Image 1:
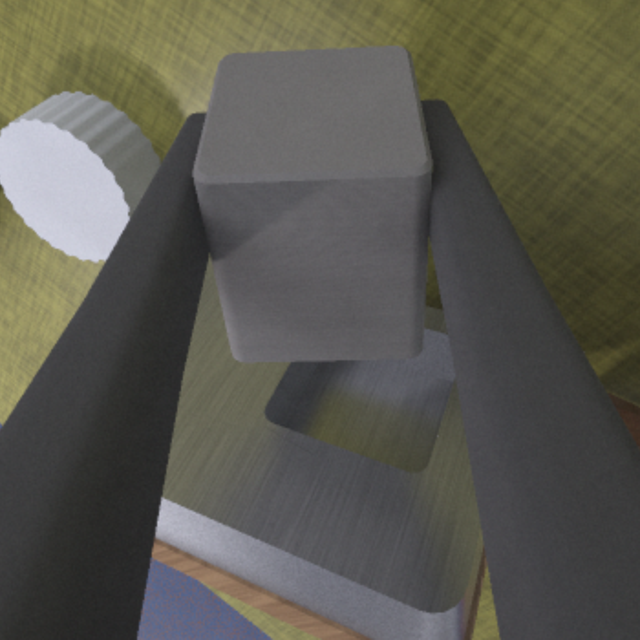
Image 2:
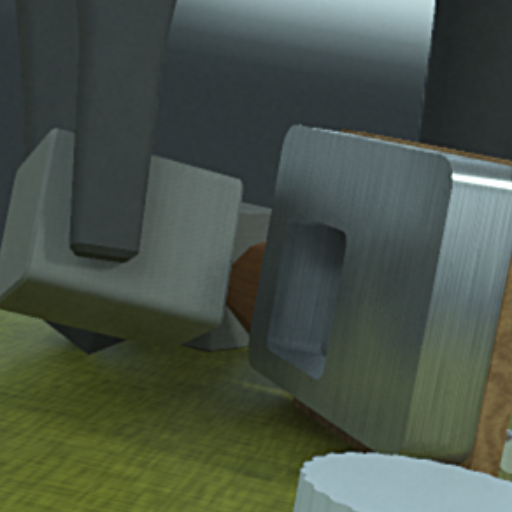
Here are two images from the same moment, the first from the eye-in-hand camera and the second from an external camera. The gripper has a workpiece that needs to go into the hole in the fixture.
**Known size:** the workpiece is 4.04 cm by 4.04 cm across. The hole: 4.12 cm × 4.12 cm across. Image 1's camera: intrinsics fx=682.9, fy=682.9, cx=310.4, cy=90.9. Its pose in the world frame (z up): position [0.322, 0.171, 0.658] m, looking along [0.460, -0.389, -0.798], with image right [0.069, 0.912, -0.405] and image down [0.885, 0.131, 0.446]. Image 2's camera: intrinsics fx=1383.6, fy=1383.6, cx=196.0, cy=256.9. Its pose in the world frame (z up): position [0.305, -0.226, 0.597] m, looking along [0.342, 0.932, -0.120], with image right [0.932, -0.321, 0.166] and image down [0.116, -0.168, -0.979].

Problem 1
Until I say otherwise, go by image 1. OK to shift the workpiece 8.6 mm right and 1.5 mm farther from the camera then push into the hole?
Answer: Not yet. Swing the workpiece's back end 7 deg farther from the camera, pivoting on its leading end. Twist it 22 deg clockwise, as seen from its back end. Then make that move, and push it straight in.
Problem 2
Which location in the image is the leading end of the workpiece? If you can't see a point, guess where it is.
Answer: (326, 284)
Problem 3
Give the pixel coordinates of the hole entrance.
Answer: (367, 377)
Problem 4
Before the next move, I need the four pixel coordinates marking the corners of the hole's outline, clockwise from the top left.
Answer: (324, 301), (466, 339), (424, 477), (259, 418)
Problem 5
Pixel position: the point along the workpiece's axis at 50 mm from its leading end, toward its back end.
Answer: (313, 111)
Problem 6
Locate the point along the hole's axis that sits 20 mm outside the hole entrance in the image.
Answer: (365, 319)
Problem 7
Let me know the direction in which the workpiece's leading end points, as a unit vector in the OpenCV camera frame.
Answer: [0.06, 0.82, 0.57]
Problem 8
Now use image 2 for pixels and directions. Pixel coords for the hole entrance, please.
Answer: (304, 293)
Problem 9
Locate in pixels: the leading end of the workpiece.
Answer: (206, 267)
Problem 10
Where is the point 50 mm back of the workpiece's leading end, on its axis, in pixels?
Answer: (27, 221)
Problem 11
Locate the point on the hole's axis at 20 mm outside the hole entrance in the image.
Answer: (239, 285)
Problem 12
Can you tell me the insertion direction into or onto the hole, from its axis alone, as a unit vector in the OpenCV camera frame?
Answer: [0.93, 0.12, 0.34]
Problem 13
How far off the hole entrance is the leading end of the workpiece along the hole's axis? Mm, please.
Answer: 33.1 mm
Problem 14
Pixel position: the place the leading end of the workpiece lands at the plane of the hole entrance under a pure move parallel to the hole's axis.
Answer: (318, 281)
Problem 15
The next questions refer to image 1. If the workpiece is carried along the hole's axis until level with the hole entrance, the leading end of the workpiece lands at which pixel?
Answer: (334, 383)
